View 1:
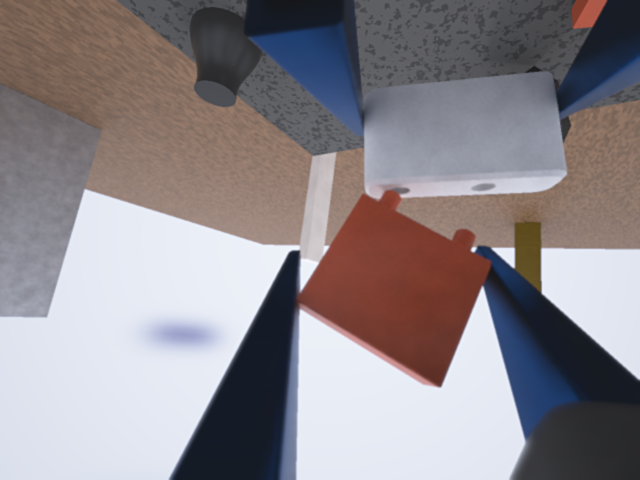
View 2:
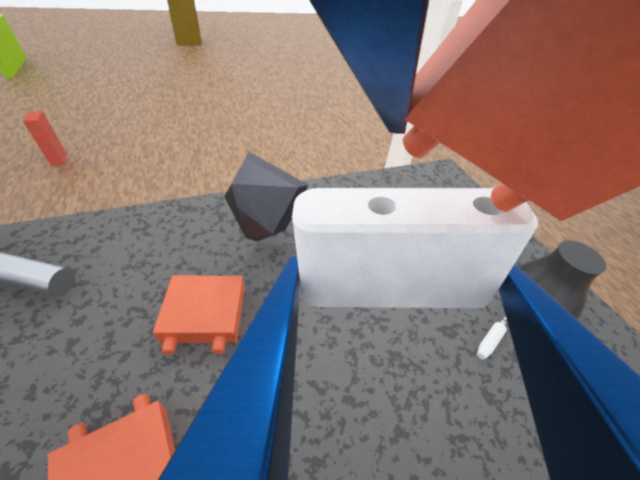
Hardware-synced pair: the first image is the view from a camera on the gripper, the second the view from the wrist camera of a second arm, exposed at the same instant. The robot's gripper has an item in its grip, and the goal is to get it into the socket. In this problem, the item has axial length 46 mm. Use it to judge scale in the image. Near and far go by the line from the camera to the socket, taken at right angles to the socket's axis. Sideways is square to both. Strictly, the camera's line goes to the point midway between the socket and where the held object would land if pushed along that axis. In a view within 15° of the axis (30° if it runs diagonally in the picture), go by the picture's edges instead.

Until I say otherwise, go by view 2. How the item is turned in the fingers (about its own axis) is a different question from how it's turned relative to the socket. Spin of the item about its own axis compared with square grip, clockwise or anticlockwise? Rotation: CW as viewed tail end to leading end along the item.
Clockwise
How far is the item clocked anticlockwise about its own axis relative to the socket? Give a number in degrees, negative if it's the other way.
-10
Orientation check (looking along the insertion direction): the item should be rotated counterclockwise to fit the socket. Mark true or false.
True
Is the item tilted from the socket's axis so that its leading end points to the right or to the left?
Left
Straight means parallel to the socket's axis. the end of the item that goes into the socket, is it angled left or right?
left
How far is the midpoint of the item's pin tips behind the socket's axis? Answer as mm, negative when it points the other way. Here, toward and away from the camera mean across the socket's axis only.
2.4
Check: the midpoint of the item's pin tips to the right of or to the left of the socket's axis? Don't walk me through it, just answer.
Right
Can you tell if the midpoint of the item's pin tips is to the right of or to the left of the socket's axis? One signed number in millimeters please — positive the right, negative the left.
3.0
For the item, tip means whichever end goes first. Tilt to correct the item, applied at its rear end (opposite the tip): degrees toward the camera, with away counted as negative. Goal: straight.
-4°
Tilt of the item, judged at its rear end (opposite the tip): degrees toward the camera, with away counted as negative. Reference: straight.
4°
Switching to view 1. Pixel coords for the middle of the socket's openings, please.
(440, 189)
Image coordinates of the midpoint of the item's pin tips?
(429, 214)
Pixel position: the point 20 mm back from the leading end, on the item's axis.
(402, 264)
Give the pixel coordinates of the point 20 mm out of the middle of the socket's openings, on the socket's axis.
(443, 250)
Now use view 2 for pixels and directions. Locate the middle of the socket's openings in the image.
(434, 205)
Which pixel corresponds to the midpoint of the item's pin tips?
(457, 176)
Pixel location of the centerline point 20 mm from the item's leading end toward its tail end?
(541, 113)
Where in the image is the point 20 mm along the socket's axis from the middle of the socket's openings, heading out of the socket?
(456, 129)
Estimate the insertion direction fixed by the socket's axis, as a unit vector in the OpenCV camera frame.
[0.01, 0.70, 0.71]
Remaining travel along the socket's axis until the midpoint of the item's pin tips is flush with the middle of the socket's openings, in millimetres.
8.0 mm
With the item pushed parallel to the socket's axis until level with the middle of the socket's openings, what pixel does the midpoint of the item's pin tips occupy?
(448, 202)
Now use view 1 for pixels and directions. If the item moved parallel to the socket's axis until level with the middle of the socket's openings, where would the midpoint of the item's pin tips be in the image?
(428, 190)
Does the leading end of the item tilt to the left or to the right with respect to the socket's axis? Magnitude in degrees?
24 degrees right
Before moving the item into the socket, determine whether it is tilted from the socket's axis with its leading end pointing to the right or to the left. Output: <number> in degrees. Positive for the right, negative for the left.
24
